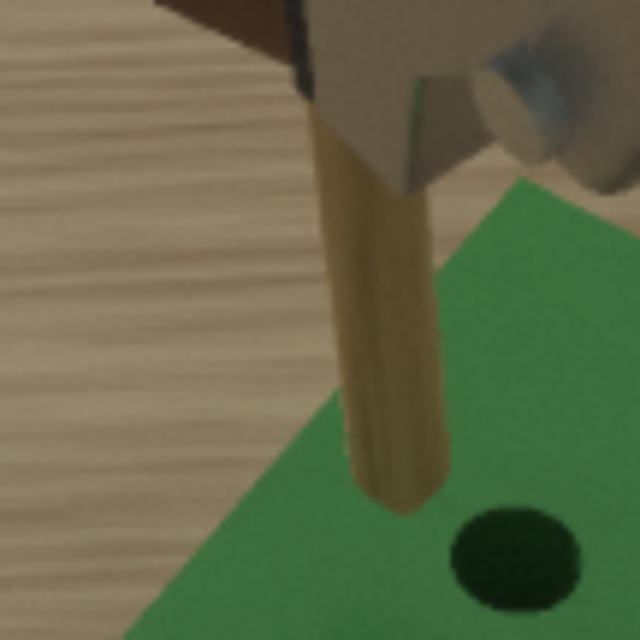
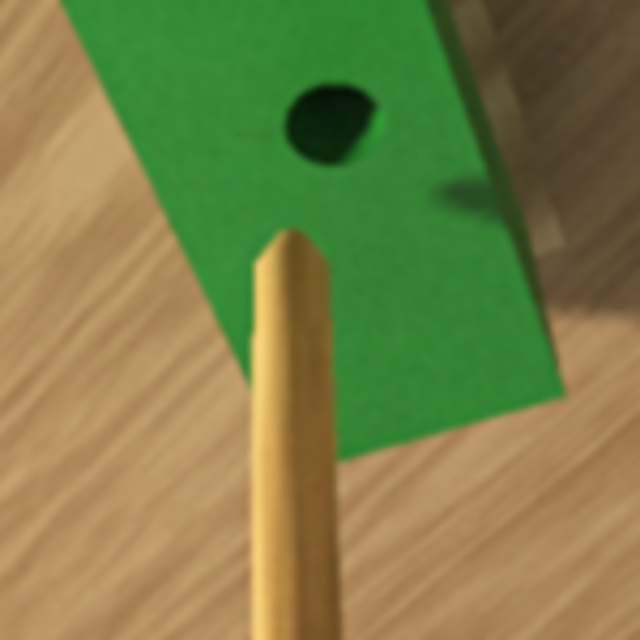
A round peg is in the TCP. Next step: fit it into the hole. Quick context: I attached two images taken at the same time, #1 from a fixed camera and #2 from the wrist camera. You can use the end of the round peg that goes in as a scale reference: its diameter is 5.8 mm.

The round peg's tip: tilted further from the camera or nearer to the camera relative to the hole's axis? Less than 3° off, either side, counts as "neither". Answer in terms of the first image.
further

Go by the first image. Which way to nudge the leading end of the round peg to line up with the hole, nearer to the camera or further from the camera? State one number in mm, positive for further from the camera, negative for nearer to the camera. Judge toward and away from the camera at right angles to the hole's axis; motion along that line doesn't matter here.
+2

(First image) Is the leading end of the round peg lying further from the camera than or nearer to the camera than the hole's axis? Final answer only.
nearer
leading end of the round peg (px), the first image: [404, 496]
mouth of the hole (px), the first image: [516, 559]
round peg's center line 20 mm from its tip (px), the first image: [382, 292]
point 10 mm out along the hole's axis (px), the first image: [530, 457]
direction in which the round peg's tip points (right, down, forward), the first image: [0.05, 0.59, 0.80]
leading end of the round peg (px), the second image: [292, 240]
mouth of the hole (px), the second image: [333, 125]
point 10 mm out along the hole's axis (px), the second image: [340, 195]
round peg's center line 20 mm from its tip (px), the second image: [295, 430]
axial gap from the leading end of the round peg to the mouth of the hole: 7 mm
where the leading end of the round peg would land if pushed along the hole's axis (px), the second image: [289, 190]
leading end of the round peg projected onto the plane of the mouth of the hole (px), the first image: [397, 568]

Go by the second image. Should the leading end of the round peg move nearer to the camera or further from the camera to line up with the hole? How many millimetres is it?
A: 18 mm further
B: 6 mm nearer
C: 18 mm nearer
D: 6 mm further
B

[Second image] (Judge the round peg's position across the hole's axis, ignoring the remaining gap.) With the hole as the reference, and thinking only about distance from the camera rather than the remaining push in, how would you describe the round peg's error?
Further from the camera than the target
